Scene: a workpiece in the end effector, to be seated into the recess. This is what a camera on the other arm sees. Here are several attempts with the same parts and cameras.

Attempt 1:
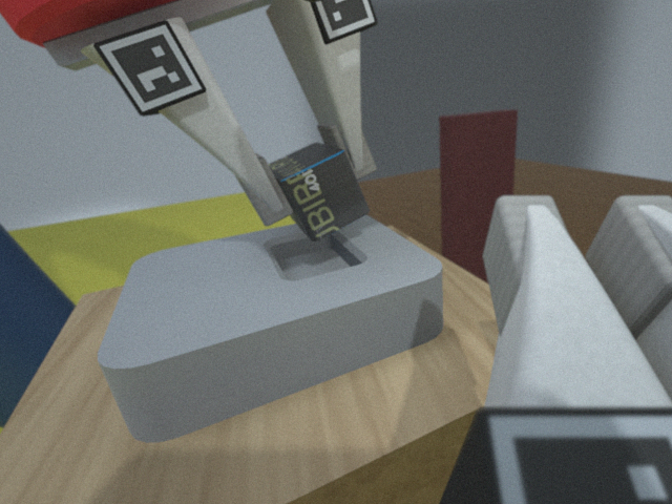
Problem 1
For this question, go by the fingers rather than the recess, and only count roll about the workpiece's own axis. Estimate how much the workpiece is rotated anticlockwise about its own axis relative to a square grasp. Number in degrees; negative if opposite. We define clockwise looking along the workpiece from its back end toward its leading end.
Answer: 0.0

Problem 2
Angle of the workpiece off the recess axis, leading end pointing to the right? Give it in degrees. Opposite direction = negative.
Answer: 17.2
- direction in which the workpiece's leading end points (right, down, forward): [0.33, 0.82, 0.47]
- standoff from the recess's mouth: 7.9 mm

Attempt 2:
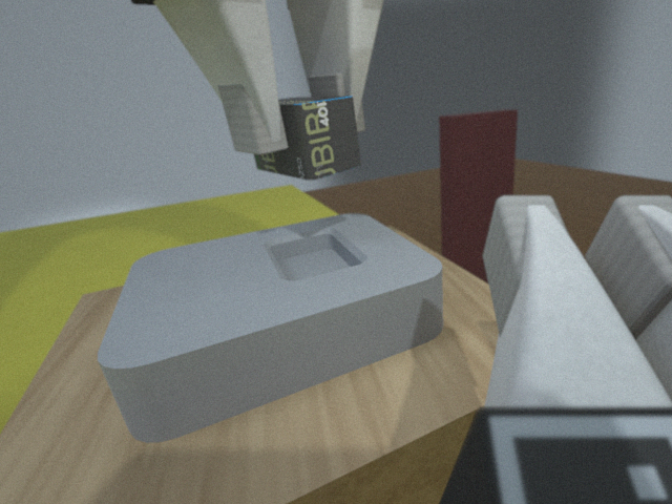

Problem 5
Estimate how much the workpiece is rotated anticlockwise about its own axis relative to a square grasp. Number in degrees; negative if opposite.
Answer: 0.0

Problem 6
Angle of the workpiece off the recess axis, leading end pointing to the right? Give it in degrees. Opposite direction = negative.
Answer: 2.0
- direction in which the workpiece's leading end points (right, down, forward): [0.08, 0.90, 0.43]
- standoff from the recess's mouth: 26.7 mm

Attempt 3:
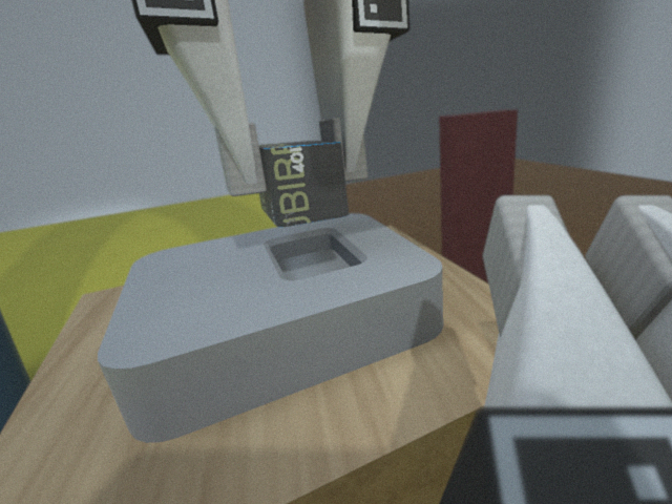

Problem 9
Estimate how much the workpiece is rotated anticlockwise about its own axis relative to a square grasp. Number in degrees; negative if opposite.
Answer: 0.0

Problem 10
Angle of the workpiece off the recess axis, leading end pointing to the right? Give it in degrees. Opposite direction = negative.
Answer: -0.8
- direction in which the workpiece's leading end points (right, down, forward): [0.06, 0.95, 0.31]
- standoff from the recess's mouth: 13.1 mm

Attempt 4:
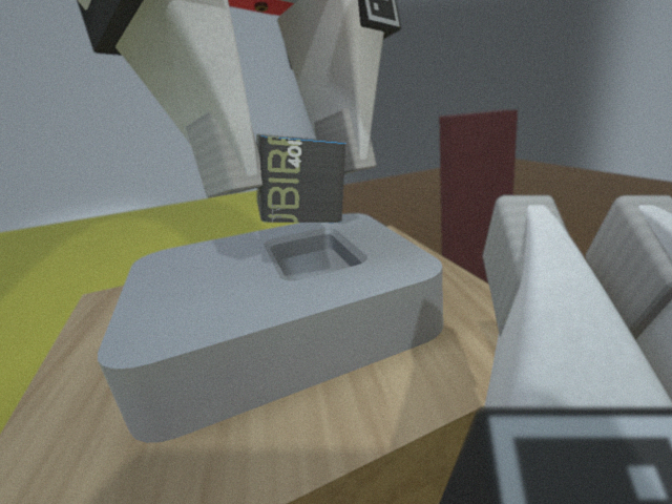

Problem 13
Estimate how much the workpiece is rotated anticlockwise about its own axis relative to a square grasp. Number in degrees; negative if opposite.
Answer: -28.5

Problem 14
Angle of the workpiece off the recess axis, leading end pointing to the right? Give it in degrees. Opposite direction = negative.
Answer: -10.0
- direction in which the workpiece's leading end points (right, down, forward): [-0.09, 0.96, 0.26]
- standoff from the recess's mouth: 15.9 mm

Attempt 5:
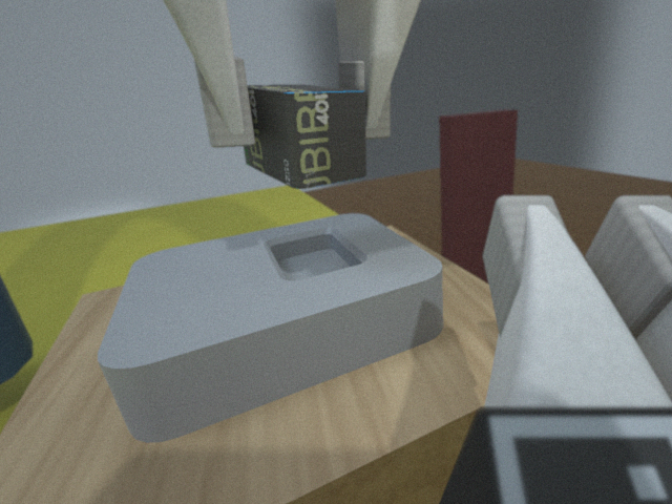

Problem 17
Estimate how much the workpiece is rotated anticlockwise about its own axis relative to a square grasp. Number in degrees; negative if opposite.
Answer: 15.7

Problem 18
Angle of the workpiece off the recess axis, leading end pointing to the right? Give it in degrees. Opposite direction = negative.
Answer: -3.6
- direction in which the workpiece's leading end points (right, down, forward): [-0.02, 0.90, 0.43]
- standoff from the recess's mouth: 30.1 mm

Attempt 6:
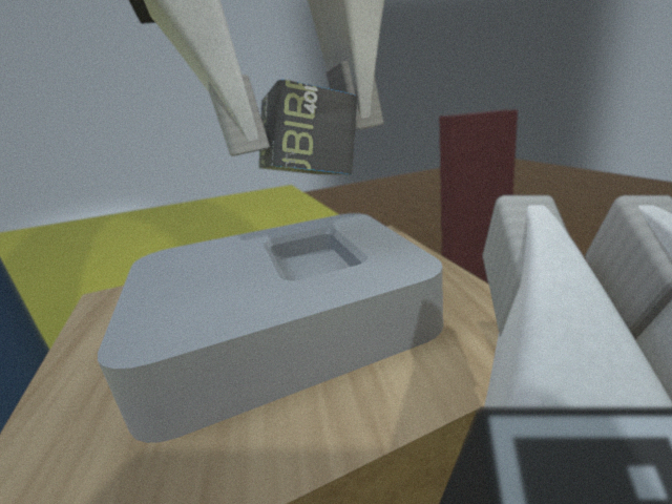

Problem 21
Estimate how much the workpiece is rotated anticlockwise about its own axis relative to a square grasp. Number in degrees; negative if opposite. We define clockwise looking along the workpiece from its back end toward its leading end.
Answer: 1.7

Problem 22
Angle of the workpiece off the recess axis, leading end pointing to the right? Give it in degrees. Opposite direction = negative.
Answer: -12.0
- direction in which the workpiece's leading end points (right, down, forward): [-0.09, 0.99, 0.13]
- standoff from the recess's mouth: 27.8 mm

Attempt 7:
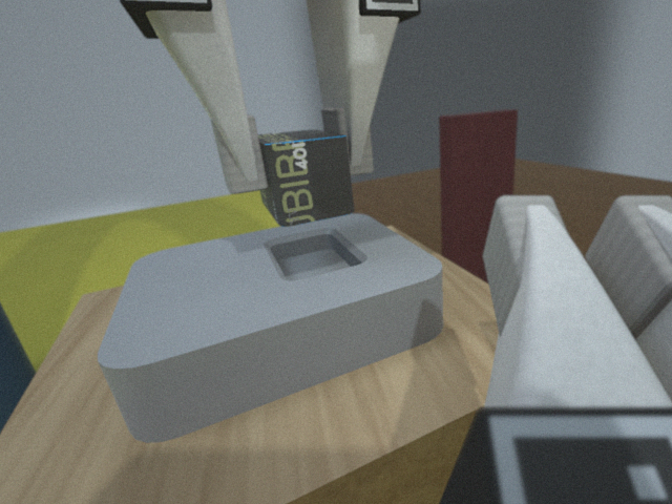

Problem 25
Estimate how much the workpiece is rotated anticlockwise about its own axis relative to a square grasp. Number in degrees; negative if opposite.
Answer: 0.0

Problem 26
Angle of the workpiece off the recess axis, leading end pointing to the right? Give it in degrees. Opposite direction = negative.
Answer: 0.0
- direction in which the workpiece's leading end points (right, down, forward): [0.06, 0.93, 0.37]
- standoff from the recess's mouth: 16.3 mm
